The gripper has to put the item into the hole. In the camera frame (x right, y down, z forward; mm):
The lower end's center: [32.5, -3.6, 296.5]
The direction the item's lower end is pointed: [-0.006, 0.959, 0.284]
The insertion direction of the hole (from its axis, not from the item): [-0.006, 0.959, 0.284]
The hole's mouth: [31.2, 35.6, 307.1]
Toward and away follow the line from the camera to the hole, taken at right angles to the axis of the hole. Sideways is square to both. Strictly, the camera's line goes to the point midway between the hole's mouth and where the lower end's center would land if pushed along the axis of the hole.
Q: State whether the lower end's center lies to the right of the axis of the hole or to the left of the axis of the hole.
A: right
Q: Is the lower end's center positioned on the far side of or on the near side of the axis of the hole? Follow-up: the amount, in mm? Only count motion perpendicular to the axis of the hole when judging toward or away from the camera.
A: 1.1 mm to the far side
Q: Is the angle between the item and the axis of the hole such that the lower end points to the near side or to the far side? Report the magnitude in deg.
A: 0°
